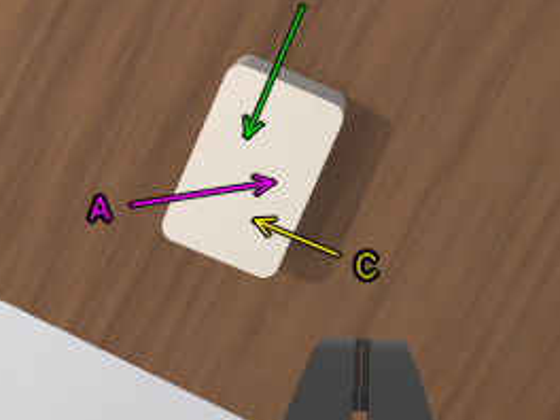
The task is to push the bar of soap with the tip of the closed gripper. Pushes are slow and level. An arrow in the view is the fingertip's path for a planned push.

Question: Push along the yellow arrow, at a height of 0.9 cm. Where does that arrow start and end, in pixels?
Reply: From [337, 254] to [255, 220]

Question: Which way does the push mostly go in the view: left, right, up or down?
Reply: left

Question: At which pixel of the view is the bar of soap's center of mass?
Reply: [256, 163]

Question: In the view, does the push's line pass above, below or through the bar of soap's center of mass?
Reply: Below it

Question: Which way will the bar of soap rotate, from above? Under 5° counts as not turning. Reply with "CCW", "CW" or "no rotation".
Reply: CW
